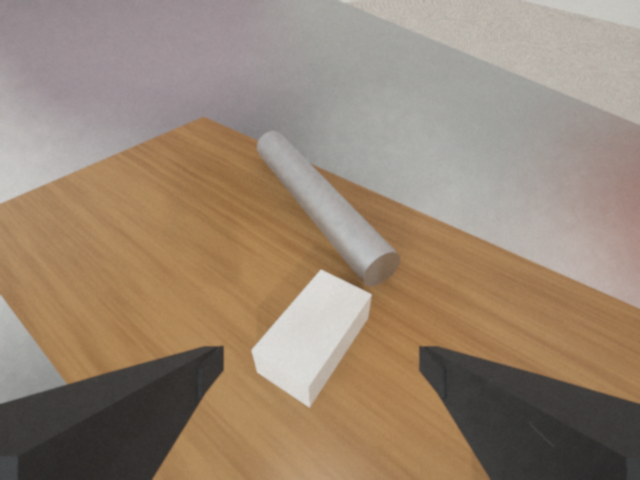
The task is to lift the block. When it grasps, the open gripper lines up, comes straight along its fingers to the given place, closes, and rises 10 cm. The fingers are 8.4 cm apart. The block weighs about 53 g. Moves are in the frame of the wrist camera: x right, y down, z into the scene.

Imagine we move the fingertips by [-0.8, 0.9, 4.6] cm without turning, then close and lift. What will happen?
It's held firmly, and lifts cleanly.

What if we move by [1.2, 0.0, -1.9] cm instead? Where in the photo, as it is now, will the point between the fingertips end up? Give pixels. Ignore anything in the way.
[353, 374]

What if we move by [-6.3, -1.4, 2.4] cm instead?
[194, 313]

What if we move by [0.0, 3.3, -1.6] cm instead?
[321, 456]

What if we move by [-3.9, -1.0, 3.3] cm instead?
[246, 318]

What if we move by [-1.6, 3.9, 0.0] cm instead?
[284, 447]

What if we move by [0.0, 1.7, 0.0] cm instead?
[321, 397]

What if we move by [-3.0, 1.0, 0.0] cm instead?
[250, 381]

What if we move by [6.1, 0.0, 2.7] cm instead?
[441, 340]
